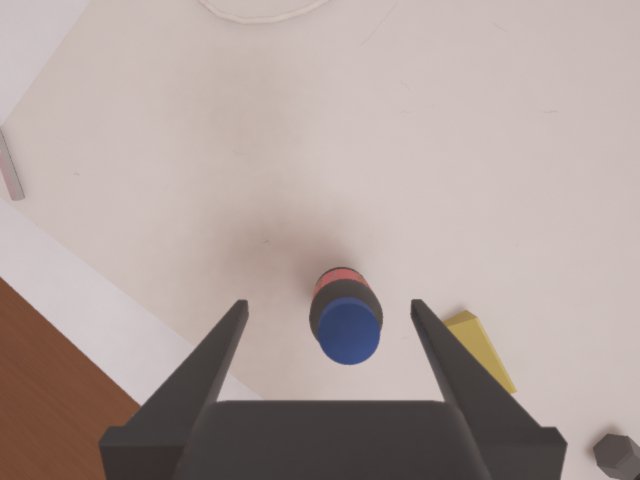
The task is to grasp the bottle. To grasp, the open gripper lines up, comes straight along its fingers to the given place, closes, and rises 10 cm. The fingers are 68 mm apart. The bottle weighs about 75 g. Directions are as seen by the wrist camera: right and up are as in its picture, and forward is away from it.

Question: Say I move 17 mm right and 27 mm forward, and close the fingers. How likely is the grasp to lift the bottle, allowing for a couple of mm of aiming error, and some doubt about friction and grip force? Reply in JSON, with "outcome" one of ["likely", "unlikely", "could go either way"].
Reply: {"outcome": "could go either way"}
